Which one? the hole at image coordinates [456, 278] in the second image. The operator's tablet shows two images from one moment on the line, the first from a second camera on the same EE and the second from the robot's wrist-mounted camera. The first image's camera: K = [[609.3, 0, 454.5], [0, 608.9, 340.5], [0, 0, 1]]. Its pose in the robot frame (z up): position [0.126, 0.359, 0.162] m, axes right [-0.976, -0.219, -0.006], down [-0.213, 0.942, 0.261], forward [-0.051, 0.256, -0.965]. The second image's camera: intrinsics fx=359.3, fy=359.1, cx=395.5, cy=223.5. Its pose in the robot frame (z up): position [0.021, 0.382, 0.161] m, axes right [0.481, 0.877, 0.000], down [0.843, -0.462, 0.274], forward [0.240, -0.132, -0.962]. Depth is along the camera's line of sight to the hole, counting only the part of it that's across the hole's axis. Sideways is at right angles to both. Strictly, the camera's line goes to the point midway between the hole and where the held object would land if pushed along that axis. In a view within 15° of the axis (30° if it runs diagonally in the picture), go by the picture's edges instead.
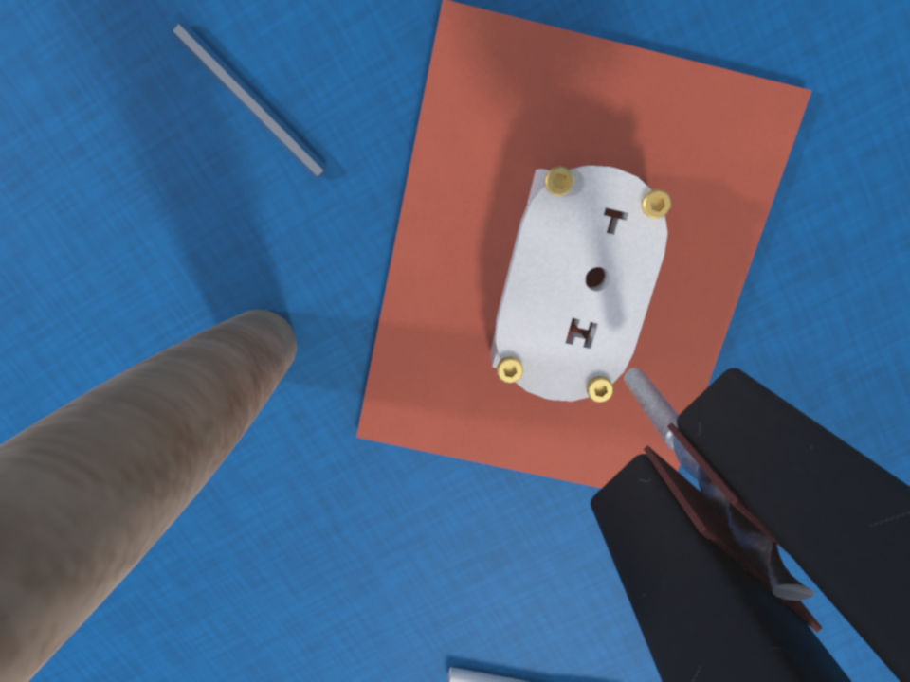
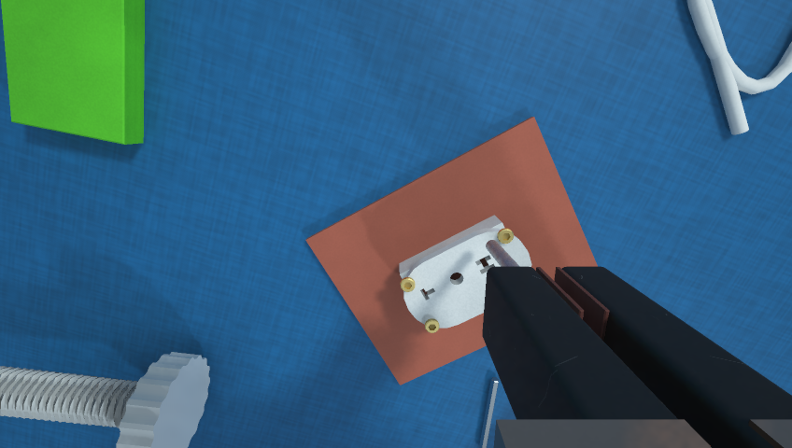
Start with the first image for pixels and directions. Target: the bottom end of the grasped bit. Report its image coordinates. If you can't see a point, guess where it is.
(634, 377)

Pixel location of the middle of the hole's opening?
(597, 279)

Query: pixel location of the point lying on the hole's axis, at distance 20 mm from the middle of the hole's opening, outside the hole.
(619, 295)

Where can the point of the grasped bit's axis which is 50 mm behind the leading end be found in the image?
(720, 493)

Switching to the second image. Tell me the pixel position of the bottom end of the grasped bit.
(491, 245)

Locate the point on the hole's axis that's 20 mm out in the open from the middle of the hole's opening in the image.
(465, 301)

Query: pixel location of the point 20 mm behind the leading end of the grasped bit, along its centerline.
(509, 265)

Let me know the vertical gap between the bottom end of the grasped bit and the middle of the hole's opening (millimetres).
10.8 mm

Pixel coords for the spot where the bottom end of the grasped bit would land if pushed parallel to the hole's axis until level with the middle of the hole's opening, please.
(484, 236)

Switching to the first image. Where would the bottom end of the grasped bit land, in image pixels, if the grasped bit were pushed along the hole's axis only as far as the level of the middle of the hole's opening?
(621, 363)

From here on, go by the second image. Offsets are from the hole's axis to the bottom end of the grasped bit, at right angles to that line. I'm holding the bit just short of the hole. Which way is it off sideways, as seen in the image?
Right.

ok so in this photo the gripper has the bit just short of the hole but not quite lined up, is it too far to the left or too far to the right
too far to the right

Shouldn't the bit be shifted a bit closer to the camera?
No

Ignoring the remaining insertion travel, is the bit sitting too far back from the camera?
No.

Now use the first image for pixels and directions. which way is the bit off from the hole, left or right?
right
